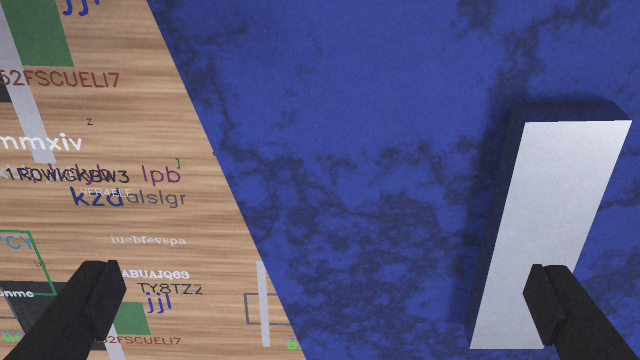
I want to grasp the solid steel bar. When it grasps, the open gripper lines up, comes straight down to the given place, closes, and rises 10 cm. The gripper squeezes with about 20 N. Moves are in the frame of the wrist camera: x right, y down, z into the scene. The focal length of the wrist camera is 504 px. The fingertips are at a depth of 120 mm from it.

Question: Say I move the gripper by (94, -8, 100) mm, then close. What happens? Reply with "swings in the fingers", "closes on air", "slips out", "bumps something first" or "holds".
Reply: holds
